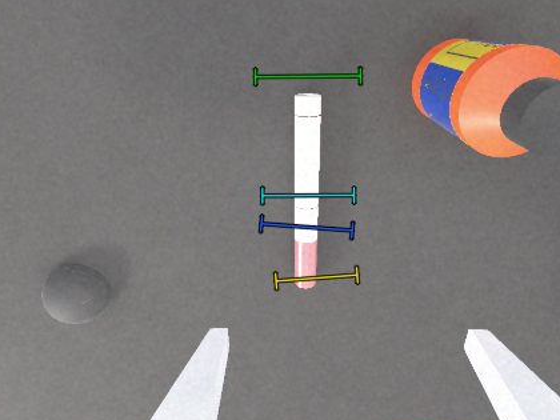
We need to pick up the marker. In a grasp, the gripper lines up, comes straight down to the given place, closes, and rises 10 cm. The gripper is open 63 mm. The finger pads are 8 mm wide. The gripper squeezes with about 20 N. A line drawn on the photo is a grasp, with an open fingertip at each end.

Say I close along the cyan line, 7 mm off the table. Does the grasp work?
Yes.
